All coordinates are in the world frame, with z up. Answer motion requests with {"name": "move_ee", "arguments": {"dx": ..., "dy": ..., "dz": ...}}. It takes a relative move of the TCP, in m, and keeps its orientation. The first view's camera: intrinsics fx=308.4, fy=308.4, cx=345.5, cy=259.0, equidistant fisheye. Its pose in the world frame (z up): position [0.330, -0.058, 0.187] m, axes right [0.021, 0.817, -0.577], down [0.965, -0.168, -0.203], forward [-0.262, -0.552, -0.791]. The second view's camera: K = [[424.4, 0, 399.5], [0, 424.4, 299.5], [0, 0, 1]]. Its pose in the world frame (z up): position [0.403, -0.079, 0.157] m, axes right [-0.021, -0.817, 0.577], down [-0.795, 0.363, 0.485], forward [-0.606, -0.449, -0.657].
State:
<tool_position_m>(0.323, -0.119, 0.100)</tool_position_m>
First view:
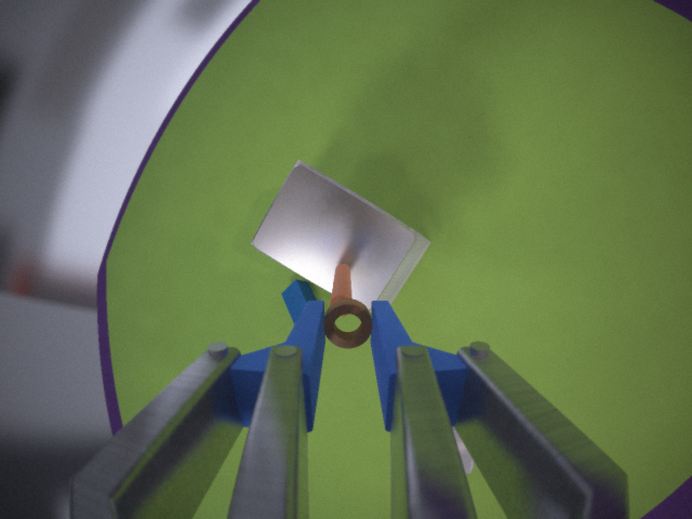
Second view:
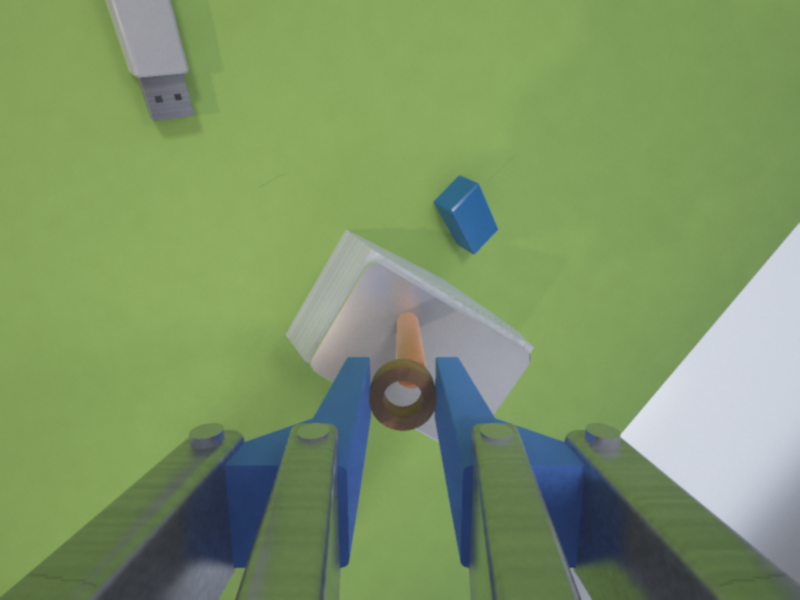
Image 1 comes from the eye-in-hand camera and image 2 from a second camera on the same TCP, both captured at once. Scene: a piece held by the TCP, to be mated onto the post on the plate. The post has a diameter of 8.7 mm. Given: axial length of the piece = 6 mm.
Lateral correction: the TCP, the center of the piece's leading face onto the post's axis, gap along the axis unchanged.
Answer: {"name": "move_ee", "arguments": {"dx": -0.001, "dy": -0.002, "dz": 0.002}}
